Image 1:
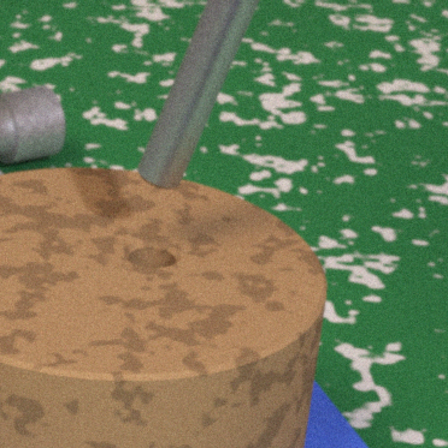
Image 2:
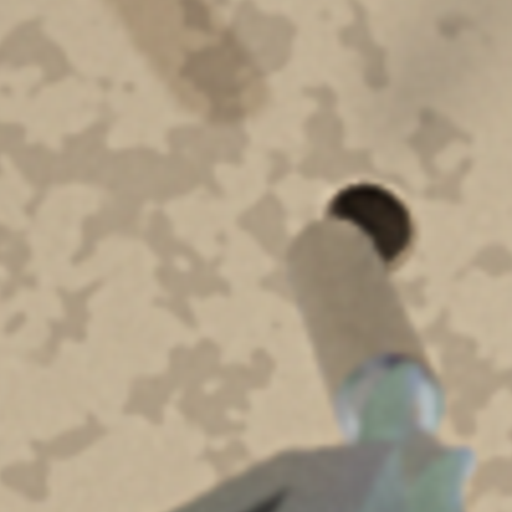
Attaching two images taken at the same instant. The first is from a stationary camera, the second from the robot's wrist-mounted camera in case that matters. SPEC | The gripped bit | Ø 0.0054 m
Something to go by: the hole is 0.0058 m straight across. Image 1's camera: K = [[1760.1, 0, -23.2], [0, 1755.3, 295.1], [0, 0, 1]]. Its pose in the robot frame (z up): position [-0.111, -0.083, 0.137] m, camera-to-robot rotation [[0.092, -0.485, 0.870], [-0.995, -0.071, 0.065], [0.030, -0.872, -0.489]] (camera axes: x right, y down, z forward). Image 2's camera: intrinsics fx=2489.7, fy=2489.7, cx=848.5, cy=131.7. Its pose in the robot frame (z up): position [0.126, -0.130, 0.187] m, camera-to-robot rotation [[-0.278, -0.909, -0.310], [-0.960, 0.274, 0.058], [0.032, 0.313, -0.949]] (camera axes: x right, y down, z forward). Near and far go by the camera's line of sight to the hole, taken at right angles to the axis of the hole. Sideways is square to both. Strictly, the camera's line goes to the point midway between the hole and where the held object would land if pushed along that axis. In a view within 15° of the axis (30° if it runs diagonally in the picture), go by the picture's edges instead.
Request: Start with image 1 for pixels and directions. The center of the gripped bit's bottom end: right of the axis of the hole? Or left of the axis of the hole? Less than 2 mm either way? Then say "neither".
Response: neither
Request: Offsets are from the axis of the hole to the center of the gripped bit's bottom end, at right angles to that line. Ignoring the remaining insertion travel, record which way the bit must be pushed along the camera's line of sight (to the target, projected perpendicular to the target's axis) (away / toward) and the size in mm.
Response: Toward, 1.5 mm
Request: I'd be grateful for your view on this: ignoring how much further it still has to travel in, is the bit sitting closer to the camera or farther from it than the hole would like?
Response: farther
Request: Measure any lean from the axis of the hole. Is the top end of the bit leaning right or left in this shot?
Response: Right.
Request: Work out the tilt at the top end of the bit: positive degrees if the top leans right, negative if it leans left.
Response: +17°
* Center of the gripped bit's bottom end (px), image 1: [156, 180]
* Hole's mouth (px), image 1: [152, 254]
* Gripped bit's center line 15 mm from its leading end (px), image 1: [203, 69]
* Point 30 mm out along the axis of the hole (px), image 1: [173, 21]
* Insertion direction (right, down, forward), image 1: [-0.03, 0.87, 0.49]
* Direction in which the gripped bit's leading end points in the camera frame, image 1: [-0.32, 0.83, 0.47]
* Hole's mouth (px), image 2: [365, 228]
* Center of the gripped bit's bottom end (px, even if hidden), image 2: [329, 260]
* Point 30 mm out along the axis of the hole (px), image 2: [277, 429]
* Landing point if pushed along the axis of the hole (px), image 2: [354, 207]
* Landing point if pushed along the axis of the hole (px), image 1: [150, 248]
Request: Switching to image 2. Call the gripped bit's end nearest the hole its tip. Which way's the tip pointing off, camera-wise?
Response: Away from the camera.
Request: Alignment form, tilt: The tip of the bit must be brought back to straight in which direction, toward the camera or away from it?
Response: The tip must be brought back 12° toward the camera.
